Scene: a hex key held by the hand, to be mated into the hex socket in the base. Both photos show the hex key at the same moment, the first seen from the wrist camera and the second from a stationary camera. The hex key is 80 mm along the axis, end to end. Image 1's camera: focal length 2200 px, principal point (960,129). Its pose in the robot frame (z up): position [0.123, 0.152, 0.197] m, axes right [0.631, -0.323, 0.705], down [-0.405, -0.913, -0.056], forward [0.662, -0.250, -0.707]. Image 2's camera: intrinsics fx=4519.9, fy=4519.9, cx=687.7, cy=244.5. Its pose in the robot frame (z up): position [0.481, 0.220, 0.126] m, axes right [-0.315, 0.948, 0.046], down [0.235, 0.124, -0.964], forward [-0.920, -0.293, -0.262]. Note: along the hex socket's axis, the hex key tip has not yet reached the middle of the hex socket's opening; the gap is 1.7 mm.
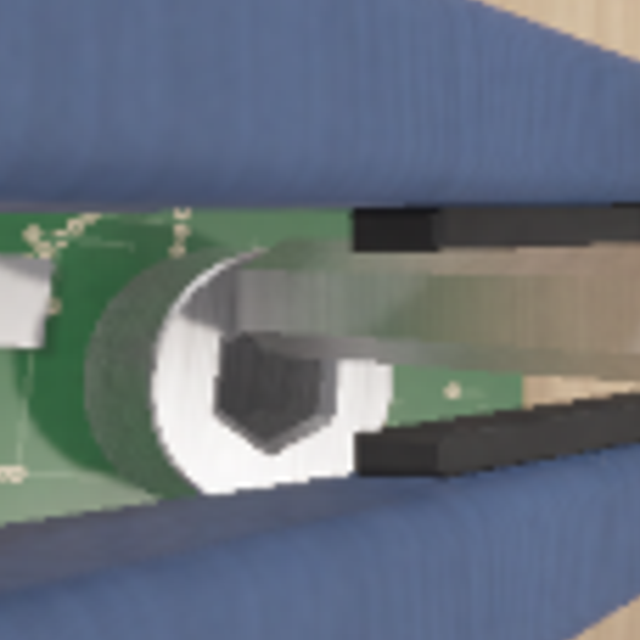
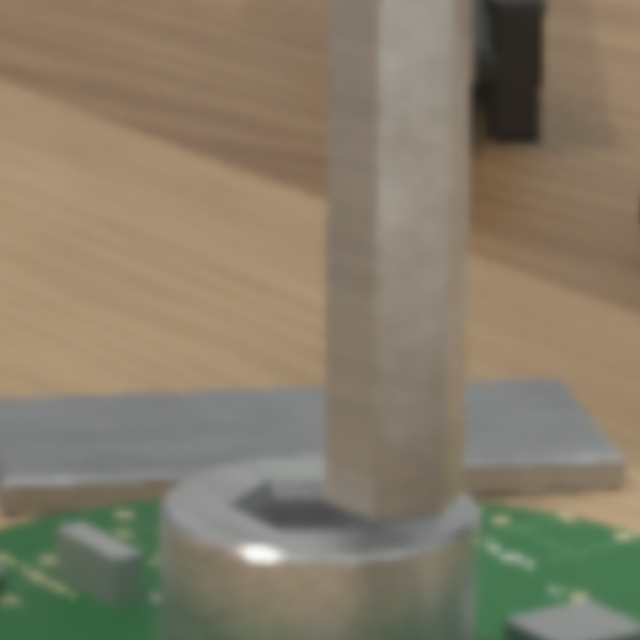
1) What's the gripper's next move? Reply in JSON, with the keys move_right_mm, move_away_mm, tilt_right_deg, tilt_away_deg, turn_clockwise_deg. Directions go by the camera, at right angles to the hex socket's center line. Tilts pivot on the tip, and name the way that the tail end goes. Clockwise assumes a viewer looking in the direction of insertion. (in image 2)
{"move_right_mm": -5.1, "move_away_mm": 4.8, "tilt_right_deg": 1, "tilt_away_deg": -1, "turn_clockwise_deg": 8}
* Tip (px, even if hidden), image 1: (282,297)
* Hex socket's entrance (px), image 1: (278,380)
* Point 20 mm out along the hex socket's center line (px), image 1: (402,386)
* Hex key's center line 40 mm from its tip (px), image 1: (558,307)
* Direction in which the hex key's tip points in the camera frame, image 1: [-0.71, 0.04, 0.71]
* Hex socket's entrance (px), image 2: (320,504)
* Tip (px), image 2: (393,504)
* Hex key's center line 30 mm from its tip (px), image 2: (399,81)
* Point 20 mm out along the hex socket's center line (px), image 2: (327,229)
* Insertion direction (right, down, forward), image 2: [-0.05, 0.96, 0.26]
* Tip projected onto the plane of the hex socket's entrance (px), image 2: (392,528)
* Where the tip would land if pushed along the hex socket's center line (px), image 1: (272,297)
